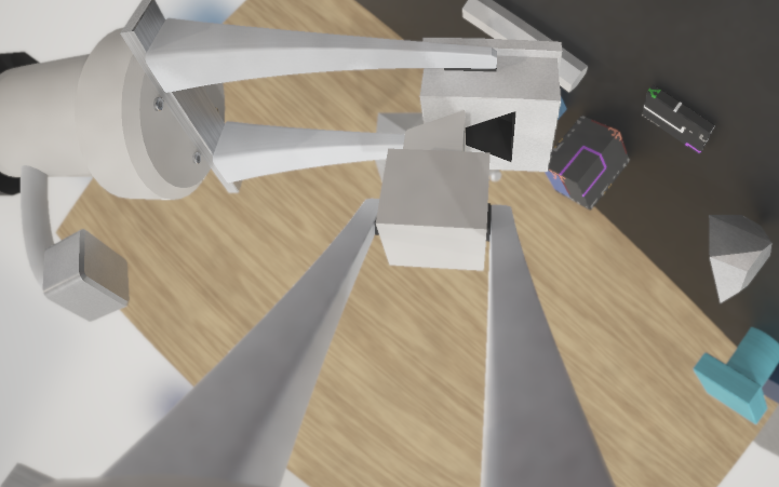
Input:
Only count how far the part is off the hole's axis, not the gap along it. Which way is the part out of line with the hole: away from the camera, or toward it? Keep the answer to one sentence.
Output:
It is out of line toward the camera.
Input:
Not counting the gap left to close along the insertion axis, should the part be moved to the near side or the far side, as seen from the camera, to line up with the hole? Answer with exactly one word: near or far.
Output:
far
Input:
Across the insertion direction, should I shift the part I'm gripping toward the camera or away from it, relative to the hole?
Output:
I should shift it away from the camera.
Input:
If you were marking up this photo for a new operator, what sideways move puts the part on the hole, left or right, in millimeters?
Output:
Right, 14 mm
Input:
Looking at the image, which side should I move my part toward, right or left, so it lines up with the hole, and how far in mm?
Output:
Right, 14 mm
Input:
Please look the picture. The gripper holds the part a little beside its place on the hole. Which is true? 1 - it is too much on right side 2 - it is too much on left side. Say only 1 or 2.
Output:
2
